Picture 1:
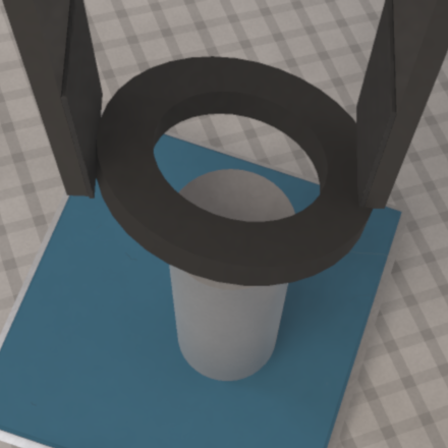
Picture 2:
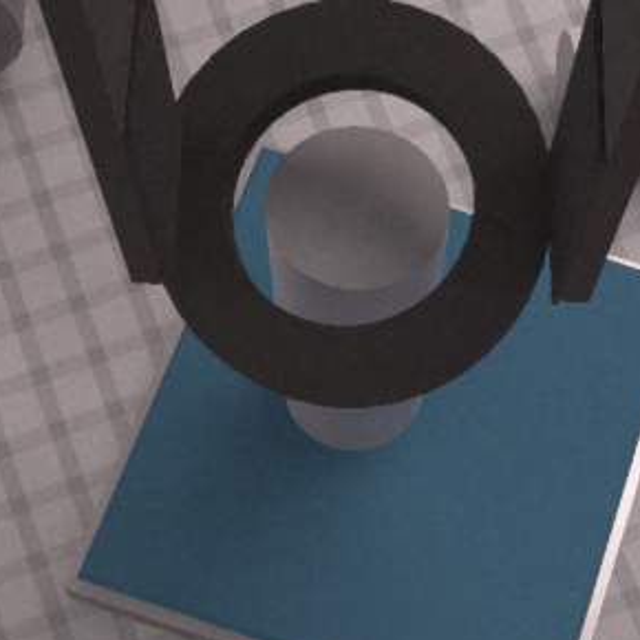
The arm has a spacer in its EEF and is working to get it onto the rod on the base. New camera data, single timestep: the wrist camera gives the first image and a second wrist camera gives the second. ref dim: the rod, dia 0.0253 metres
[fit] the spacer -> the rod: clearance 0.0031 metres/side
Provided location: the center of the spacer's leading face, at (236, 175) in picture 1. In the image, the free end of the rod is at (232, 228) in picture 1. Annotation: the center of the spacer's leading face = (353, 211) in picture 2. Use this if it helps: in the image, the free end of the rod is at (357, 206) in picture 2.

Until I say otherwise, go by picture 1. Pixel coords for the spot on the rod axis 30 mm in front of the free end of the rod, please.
(235, 145)

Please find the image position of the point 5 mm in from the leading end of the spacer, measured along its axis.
(241, 155)

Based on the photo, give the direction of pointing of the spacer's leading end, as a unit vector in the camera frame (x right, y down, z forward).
[-0.21, 0.52, 0.83]

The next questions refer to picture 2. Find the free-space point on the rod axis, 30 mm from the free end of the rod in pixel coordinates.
(360, 66)

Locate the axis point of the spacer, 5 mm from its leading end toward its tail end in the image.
(347, 200)

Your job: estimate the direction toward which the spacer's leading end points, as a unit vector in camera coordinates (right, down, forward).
[0.09, 0.03, 1.00]

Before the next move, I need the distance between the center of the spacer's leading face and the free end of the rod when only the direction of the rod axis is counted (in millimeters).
9.1 mm

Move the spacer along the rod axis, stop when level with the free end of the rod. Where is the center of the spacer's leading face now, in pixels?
(352, 247)

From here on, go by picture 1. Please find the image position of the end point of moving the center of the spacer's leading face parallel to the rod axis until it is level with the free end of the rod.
(235, 198)

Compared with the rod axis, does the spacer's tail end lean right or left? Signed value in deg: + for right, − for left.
+8

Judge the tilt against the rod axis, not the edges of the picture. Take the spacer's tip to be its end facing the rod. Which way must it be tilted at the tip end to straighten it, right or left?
right

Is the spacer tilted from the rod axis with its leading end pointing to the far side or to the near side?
near side

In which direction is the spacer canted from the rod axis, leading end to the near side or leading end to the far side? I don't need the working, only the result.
near side

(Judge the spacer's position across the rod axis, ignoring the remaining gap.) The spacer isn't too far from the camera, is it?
Yes, it is.

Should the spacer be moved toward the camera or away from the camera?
toward the camera
